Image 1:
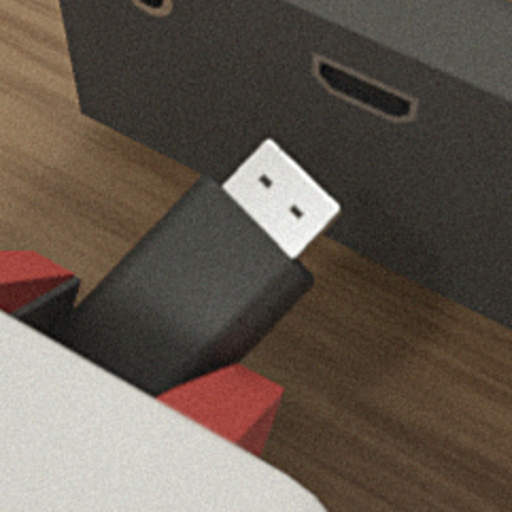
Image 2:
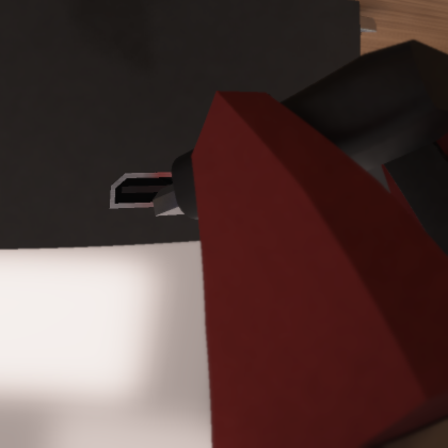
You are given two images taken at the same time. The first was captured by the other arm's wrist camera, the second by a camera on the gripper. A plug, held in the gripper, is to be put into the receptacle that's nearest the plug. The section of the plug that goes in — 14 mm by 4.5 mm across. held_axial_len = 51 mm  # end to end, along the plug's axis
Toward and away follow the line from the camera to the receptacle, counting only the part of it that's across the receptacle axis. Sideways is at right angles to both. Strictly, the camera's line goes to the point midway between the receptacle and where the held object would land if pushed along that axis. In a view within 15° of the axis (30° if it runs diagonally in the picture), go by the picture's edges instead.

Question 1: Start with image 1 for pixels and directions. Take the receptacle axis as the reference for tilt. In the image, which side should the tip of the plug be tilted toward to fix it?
Left
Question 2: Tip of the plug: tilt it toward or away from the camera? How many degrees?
Away, 32°
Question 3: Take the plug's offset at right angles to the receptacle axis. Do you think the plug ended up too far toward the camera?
No
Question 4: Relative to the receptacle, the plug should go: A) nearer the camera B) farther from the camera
A
